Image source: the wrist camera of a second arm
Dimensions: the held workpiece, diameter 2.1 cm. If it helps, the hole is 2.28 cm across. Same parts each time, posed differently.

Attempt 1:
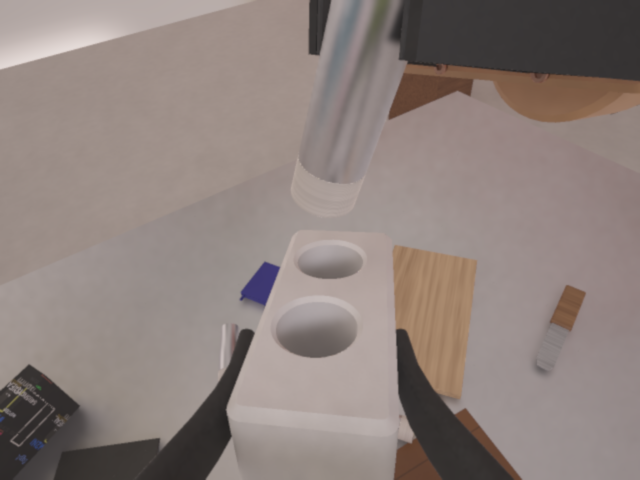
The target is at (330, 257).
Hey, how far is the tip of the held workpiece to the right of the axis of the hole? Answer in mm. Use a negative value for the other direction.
-2.0
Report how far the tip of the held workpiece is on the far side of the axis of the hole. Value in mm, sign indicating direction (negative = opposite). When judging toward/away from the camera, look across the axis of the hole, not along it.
+0.4
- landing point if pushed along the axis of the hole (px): (324, 257)
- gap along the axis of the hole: 23.3 mm

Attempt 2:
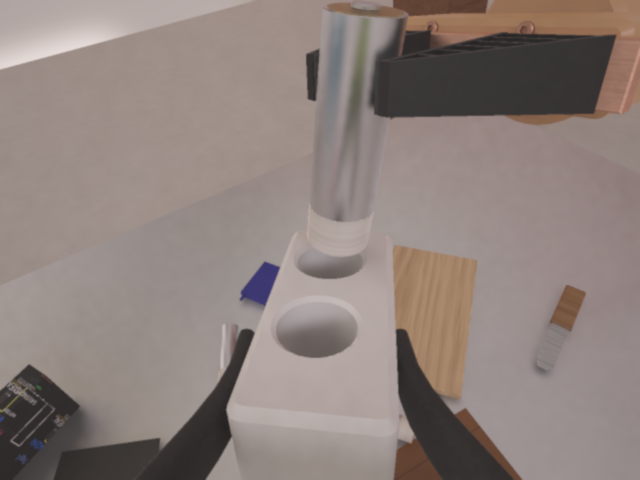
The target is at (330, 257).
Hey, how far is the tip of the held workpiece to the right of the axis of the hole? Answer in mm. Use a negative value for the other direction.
+2.6
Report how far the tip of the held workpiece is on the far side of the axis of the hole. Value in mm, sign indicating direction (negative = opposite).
+2.0
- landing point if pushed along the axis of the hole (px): (337, 254)
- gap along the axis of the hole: 6.7 mm

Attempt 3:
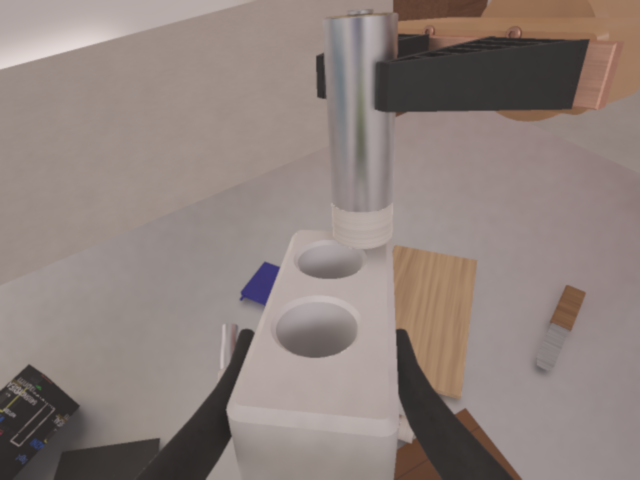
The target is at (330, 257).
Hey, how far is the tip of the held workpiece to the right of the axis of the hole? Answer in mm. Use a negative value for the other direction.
+11.3
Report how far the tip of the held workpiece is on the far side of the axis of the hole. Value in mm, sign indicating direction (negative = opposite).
+8.9
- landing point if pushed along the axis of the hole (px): (362, 245)
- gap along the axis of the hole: 4.3 mm
